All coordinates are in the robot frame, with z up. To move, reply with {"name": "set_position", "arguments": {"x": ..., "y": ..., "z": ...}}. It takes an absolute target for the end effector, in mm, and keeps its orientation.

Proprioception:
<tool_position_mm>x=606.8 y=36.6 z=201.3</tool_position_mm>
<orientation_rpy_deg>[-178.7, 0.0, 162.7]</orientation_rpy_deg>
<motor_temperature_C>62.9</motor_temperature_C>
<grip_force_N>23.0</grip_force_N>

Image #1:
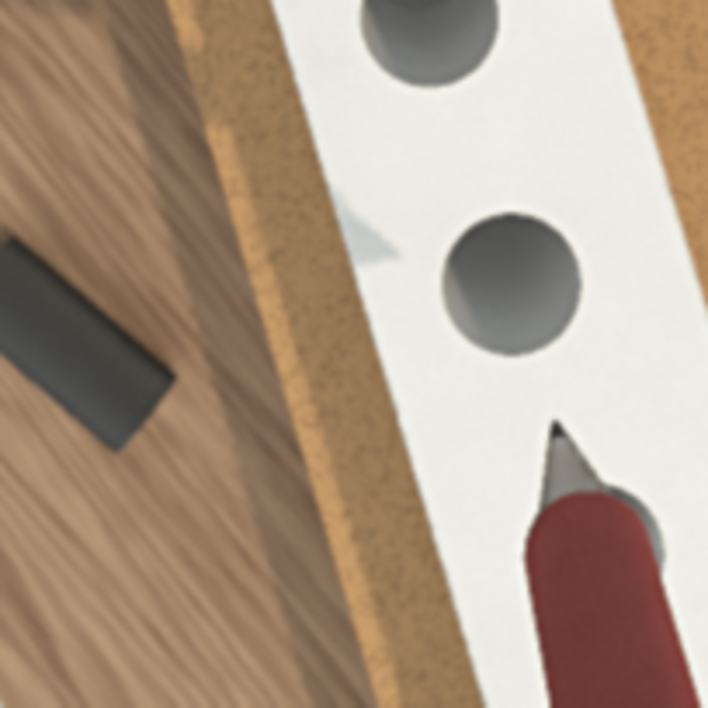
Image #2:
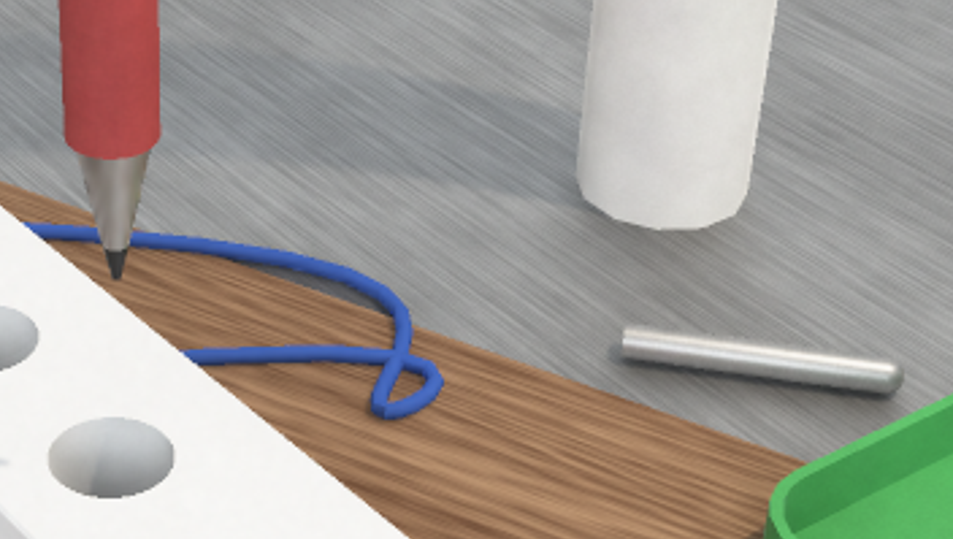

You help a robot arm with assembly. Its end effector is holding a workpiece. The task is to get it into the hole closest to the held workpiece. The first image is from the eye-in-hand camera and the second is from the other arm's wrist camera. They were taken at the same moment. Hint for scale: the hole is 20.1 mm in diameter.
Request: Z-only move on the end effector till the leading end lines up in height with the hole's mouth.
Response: {"name": "set_position", "arguments": {"x": 606.8, "y": 36.6, "z": 167.3}}
